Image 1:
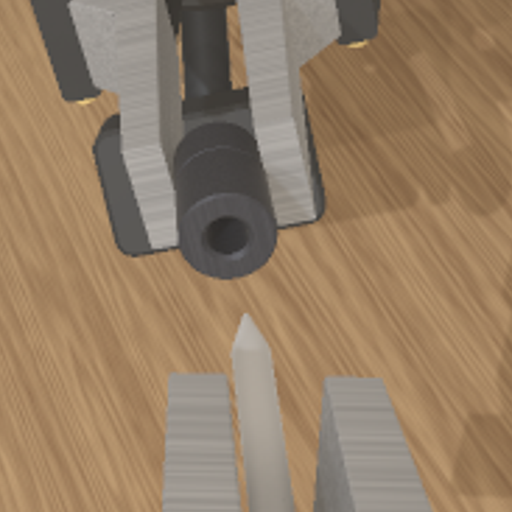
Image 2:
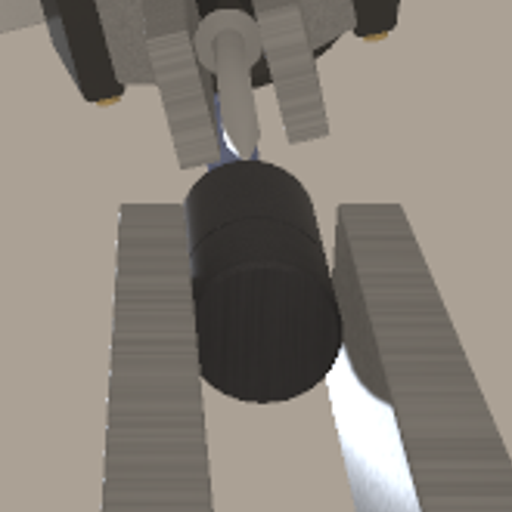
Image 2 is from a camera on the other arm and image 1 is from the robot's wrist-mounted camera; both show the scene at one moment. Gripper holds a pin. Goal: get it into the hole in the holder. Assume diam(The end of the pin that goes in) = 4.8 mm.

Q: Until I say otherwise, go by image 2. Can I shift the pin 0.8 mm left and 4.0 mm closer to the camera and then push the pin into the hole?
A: No. Tilt the pin's back end 4 degrees farther from the camera, pivoting on its leading end. Then make that move, and slide it straight in.
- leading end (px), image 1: x=245, y=315
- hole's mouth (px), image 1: x=227, y=238
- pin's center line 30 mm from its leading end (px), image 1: x=269, y=495
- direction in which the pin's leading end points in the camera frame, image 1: [0.00, -0.47, 0.88]
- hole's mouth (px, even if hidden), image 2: x=247, y=220
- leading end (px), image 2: x=245, y=160
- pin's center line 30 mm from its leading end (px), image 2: x=231, y=64
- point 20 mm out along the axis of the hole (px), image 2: x=237, y=148
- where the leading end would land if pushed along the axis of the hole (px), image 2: x=260, y=253
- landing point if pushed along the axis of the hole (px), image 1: x=232, y=213
